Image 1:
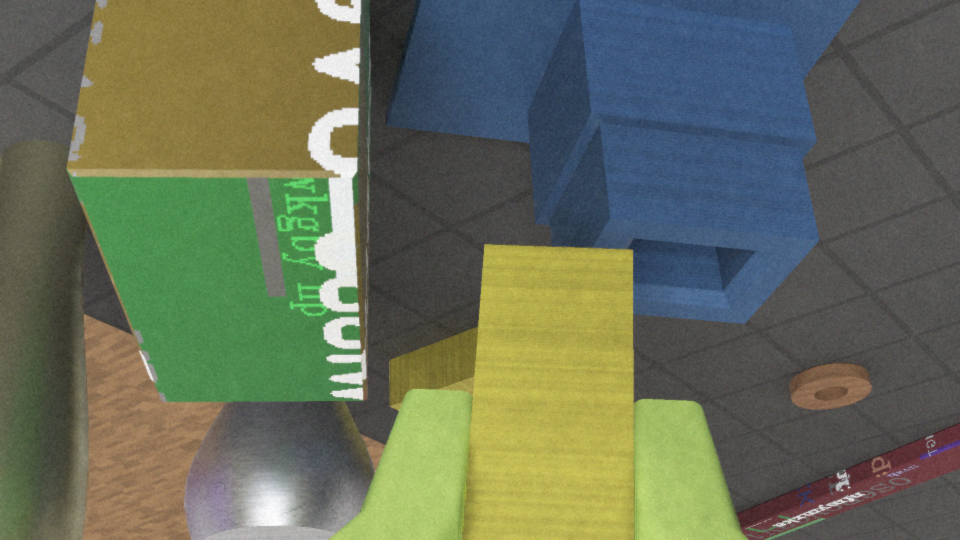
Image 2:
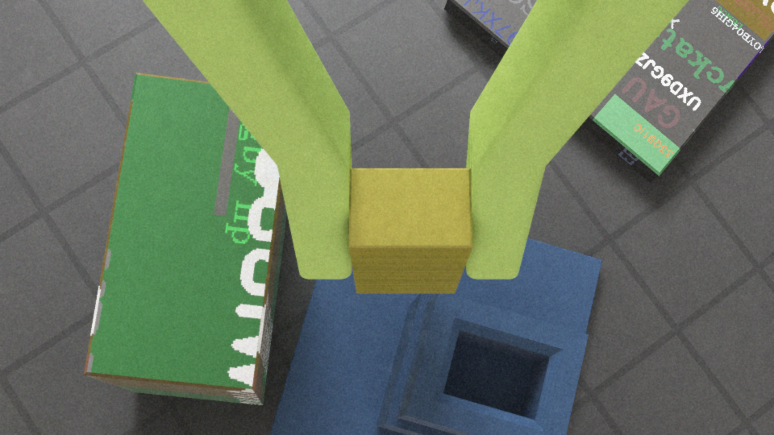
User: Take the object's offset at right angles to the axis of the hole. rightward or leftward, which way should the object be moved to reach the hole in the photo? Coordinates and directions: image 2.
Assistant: rightward

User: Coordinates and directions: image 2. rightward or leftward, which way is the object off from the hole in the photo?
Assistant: leftward

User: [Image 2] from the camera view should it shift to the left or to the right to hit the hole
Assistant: to the right

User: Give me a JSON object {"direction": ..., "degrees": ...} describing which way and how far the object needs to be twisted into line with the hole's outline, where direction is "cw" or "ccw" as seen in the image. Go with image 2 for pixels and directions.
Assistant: {"direction": "cw", "degrees": 15}

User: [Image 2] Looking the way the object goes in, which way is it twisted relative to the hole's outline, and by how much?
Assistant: Counterclockwise, 15°

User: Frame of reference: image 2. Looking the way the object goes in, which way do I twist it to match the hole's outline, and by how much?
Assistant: Clockwise, 15°

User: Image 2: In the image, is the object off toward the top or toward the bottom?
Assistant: Top

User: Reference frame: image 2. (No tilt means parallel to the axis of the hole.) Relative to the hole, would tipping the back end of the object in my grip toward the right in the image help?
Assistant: Yes

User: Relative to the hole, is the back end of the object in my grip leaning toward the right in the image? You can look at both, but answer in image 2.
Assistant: No

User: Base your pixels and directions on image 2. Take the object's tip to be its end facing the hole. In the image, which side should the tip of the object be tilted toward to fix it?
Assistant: Left
